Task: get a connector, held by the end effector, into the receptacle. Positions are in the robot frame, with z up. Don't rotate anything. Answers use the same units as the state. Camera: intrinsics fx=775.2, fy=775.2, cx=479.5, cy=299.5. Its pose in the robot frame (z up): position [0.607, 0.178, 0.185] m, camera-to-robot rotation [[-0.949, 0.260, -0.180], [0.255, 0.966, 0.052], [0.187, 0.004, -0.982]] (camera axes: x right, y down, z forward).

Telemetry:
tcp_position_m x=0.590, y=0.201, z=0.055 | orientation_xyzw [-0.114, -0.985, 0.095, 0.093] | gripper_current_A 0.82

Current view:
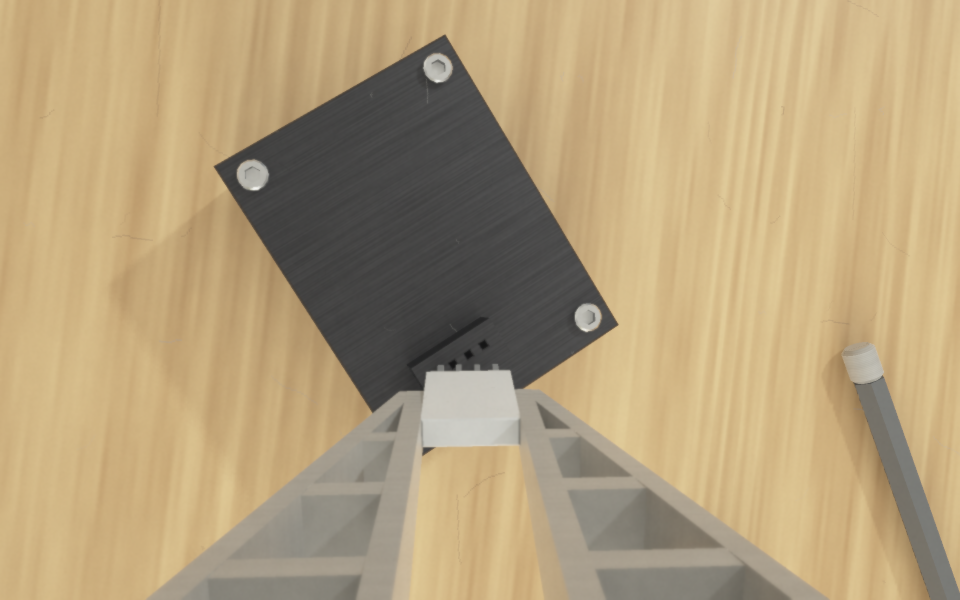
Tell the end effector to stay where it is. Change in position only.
x=0.000, y=0.000, z=0.000
